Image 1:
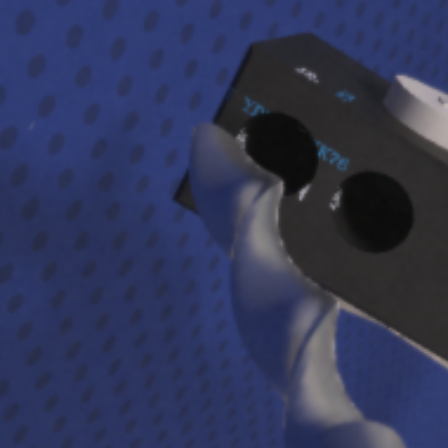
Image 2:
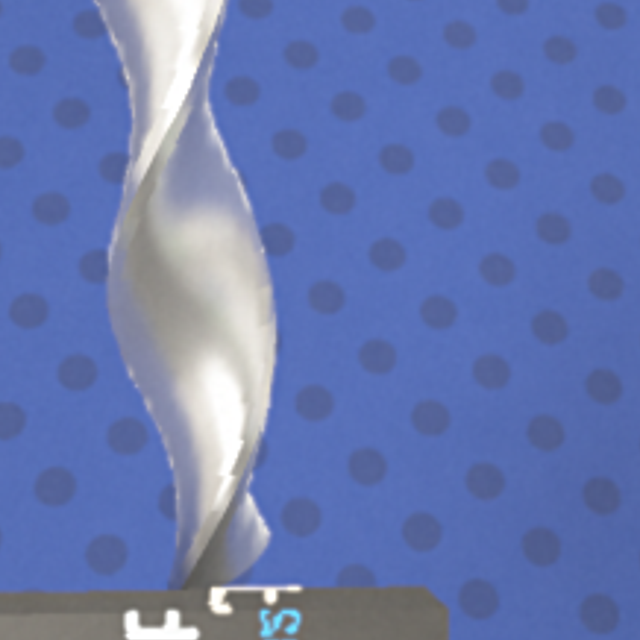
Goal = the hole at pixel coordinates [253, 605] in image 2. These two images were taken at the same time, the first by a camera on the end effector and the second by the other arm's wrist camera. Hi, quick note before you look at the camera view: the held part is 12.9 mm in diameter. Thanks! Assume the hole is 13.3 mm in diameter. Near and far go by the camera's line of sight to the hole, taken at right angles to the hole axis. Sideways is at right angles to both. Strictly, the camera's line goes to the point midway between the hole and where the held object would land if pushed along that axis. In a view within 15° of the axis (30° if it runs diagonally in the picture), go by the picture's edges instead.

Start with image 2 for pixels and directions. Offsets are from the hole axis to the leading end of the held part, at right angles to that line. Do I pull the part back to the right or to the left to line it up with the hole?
right

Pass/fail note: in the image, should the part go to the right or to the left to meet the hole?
To the right

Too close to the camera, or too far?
Too far.

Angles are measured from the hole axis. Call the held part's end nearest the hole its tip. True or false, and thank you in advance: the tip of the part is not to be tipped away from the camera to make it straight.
True

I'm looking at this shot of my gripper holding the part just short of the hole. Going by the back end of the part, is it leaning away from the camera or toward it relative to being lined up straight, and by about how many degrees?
Toward the camera, 32°

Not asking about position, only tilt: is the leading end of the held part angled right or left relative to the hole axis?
right

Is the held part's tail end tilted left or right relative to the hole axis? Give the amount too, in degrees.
6° left
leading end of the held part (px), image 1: [224, 154]
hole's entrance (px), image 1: [276, 154]
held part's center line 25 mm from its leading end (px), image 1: [257, 236]
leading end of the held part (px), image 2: [219, 561]
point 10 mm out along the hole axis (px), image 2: [254, 477]
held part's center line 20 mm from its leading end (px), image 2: [195, 337]
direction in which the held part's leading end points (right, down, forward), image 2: [0.06, 0.94, 0.32]
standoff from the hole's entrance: 4 mm
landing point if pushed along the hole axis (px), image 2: [218, 607]
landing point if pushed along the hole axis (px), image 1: [232, 151]

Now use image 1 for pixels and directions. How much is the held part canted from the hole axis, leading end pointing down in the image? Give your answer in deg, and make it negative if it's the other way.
-28

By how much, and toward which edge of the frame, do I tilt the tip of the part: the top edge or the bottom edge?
28° toward the bottom edge
